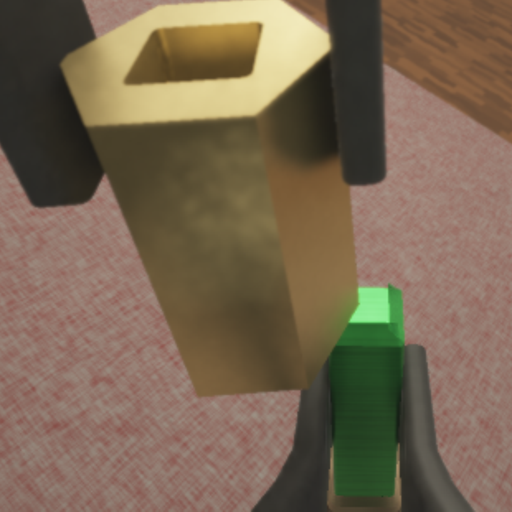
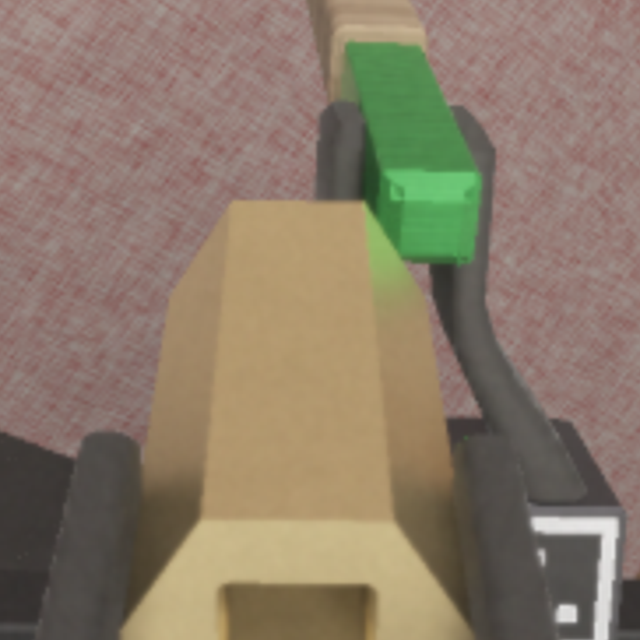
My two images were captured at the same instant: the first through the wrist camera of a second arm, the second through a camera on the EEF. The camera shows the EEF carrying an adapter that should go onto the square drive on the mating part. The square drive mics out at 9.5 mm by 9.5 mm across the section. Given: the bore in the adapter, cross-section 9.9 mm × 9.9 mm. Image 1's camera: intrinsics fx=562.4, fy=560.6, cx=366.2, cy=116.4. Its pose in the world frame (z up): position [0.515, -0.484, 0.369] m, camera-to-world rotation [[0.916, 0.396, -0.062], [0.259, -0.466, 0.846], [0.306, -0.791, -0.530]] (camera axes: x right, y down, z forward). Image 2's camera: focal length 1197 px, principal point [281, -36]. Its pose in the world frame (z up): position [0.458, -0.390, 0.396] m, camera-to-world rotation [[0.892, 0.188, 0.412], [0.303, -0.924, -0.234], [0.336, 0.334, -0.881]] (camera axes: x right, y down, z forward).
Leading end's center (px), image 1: [263, 312]
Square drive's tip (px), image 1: [367, 304]
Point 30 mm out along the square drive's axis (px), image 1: [370, 99]
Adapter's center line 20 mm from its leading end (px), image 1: [232, 187]
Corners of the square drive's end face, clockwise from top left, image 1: [338, 281], [396, 282], [398, 329], [335, 328]
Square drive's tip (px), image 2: [430, 228]
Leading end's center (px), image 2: [297, 294]
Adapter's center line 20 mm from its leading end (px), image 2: [297, 461]
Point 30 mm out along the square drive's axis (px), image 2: [503, 443]
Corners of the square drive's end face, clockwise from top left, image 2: [392, 188], [476, 191], [468, 267], [385, 264]
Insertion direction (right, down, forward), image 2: [-0.05, -0.28, 0.96]
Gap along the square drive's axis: 3.9 mm
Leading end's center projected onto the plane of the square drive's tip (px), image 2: [295, 272]
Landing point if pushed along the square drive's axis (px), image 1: [265, 334]

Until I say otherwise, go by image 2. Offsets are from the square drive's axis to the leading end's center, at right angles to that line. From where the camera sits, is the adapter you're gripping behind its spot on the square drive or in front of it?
Behind

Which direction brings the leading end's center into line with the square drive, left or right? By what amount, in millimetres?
Right, 13.1 mm

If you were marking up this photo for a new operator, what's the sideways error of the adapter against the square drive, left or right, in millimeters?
Left, 13.1 mm

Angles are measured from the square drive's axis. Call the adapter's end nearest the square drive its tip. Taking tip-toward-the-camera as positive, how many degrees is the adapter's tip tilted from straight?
4 degrees

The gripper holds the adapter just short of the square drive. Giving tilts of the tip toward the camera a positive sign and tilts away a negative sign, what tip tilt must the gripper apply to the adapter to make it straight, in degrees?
-4°

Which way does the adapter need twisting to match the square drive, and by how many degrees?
Clockwise, 4°

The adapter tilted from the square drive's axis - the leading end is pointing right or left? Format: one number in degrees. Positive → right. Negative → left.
4

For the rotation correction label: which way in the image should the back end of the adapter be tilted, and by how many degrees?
Right, 4°
